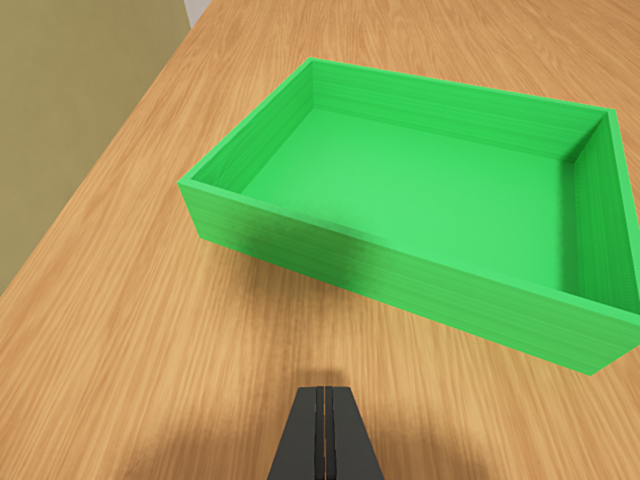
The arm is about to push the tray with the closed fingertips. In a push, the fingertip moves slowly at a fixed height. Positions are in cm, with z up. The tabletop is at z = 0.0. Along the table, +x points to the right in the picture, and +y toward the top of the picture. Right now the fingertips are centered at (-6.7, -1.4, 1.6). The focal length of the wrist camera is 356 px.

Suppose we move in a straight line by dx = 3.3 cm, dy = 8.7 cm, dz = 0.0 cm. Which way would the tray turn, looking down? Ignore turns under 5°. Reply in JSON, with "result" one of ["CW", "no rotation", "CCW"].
{"result": "no rotation"}

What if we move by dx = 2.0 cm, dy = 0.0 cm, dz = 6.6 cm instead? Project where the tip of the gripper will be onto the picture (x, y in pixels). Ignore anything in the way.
(433, 275)

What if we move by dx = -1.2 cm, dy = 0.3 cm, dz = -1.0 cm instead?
(290, 392)

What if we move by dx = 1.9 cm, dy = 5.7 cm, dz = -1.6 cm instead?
(363, 274)

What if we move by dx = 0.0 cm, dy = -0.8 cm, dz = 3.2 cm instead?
(323, 381)

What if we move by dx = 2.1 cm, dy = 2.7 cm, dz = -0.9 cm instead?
(376, 328)
